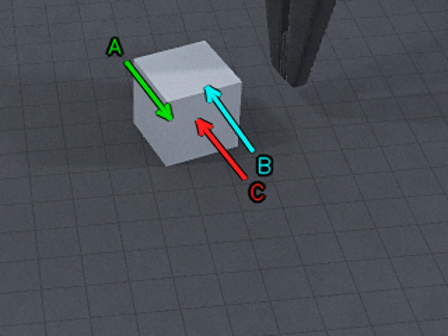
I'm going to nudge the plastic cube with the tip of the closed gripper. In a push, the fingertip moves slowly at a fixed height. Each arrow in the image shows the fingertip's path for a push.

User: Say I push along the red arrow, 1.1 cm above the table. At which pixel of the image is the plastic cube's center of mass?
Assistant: (185, 102)

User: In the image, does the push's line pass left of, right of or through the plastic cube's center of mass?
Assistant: Through it

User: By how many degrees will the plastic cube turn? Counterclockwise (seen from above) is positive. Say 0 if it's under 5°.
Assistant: 0
